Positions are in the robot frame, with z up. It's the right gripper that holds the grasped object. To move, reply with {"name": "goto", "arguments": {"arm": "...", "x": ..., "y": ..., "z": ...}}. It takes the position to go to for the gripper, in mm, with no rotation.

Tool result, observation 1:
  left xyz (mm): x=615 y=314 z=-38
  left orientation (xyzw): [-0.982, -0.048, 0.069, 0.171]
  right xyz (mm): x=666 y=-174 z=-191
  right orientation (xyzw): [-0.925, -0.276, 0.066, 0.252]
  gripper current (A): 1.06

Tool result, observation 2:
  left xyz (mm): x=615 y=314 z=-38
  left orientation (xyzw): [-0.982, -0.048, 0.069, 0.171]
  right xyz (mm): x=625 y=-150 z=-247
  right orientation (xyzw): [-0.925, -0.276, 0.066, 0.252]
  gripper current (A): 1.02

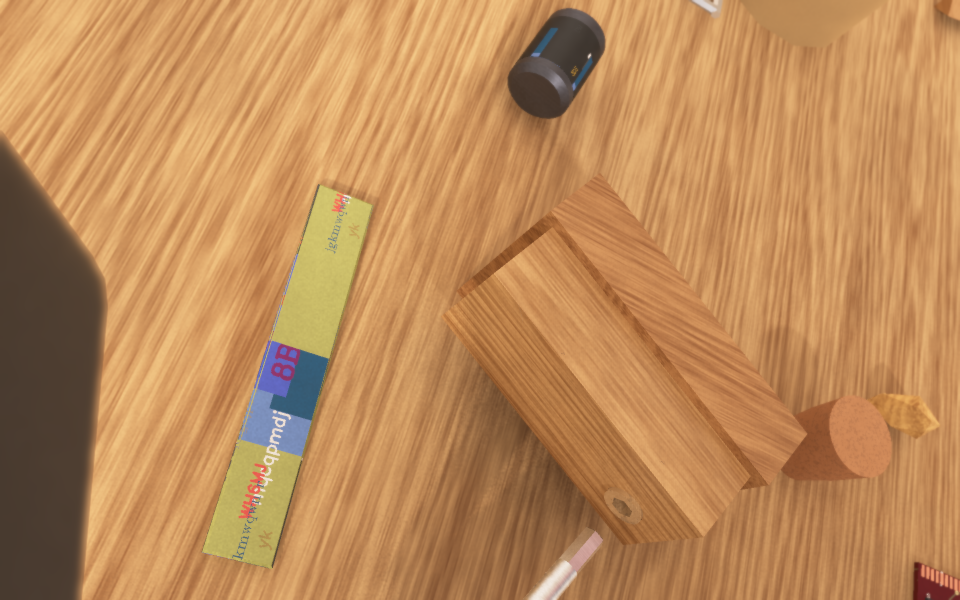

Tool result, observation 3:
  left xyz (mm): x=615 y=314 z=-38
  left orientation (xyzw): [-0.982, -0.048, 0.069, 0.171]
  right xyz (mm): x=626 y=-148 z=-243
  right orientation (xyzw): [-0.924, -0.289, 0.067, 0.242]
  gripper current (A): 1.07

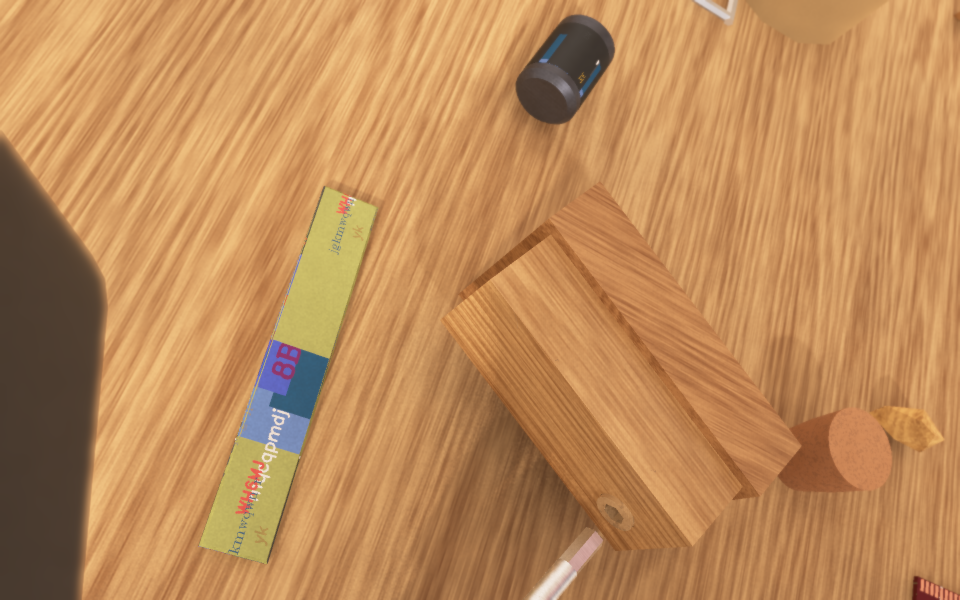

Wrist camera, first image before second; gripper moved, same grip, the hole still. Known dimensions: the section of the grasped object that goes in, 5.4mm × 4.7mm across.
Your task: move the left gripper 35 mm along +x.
{"name": "goto", "arguments": {"arm": "left", "x": 650, "y": 314, "z": -38}}
